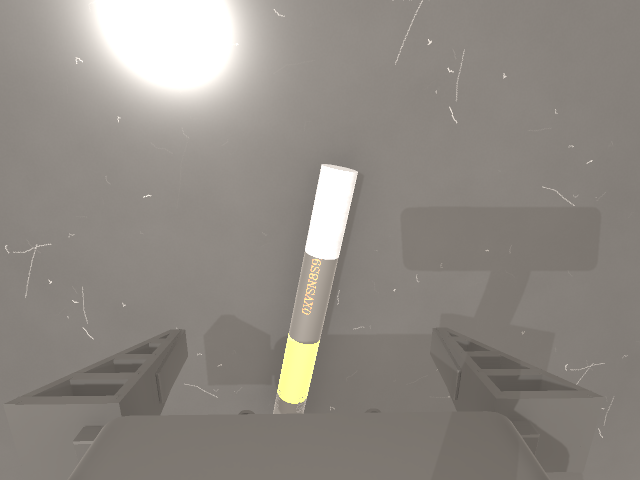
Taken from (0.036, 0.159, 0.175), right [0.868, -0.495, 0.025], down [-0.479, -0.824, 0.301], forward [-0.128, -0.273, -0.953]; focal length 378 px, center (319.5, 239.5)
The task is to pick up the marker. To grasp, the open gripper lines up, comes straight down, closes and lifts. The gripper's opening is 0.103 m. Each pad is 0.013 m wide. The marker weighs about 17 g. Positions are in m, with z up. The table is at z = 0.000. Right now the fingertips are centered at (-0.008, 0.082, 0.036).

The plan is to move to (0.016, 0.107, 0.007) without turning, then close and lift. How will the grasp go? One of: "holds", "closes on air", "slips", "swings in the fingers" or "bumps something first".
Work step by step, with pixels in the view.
Open fingertips: (219, 245) and (438, 245)
Their height above the table: 0.007 m
Way in: clear.
The fingers overlap it by 0.010 m from their tips.
Width at the pads: 0.018 m
Once gripped, the pads press on it head-on.
Weight: about 17 g
Center of mass: (310, 308), 0.032 m horizontally from the middle of where it's gripped
The pads can hold that.
Answer: holds
